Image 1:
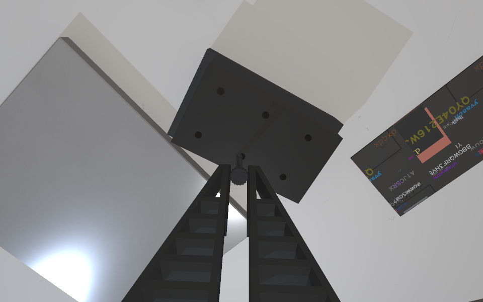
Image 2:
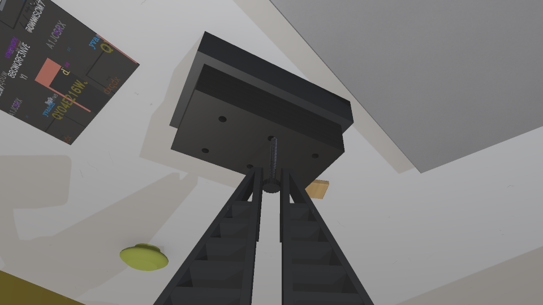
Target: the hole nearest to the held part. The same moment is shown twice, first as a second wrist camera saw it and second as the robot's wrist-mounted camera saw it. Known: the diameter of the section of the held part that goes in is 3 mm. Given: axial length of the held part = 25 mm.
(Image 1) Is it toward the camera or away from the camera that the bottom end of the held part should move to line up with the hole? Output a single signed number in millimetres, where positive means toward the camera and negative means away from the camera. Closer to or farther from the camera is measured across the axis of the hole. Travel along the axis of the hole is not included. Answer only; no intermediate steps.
-0.2
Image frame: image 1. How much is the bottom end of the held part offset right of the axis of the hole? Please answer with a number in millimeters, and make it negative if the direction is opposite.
-1.3
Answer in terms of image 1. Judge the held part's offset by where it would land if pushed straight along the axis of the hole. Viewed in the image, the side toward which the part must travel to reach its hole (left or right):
Right
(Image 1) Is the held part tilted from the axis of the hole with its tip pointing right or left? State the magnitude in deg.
left, 0.1°
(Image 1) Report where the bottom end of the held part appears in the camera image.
[238, 156]
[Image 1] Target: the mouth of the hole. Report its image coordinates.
[241, 156]
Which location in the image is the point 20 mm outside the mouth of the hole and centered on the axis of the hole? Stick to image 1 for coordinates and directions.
[242, 174]
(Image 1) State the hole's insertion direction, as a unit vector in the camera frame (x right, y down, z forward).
[-0.01, -0.35, 0.94]
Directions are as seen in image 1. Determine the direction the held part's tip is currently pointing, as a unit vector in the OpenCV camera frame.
[-0.01, -0.31, 0.95]
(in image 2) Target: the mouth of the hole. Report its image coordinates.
[271, 138]
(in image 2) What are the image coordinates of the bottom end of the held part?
[274, 139]
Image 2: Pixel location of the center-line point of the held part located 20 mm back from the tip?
[272, 177]
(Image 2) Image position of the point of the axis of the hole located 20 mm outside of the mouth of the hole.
[268, 175]
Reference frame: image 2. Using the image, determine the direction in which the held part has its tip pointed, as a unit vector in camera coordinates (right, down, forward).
[0.05, -0.78, 0.63]
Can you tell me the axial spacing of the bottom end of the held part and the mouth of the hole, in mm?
0.2 mm
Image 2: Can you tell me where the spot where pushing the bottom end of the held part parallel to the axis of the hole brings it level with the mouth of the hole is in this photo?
[274, 139]
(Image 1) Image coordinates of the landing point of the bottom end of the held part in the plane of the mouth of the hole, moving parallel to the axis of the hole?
[238, 156]
